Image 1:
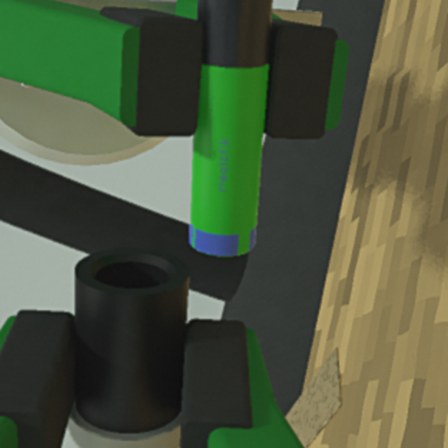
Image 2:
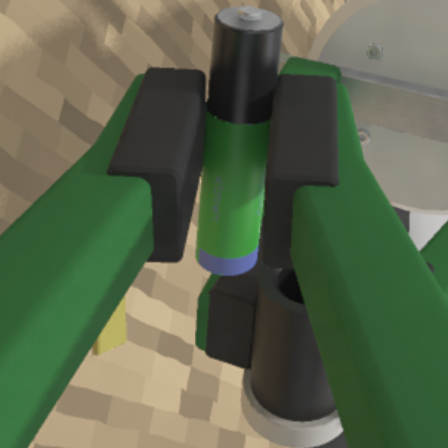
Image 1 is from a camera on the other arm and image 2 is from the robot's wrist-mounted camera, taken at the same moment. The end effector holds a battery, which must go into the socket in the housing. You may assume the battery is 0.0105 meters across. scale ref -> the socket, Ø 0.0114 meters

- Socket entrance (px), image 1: [132, 269]
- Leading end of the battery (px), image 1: [222, 243]
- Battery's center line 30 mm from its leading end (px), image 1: [232, 51]
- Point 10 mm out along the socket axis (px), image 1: [133, 209]
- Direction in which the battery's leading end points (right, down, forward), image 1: [-0.04, 0.89, 0.45]
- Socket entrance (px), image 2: [310, 277]
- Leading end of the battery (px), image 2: [226, 257]
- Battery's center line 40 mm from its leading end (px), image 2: [246, 42]
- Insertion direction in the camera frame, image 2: [-0.09, 0.91, 0.41]
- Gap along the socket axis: 3 mm
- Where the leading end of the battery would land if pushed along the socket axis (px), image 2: [225, 272]
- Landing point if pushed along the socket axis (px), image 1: [220, 262]
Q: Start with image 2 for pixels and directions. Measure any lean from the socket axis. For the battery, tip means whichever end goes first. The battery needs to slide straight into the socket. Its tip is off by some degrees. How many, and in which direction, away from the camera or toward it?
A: 2 degrees, toward the camera.
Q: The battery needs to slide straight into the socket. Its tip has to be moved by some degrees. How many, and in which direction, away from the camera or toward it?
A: 2 degrees, away from the camera.
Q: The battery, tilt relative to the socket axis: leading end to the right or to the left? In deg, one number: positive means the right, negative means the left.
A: -2
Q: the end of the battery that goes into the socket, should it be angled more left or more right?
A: right
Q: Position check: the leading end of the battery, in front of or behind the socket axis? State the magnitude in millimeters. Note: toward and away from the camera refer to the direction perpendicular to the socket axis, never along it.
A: 0 mm
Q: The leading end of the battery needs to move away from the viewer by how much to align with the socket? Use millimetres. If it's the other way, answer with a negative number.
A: 0
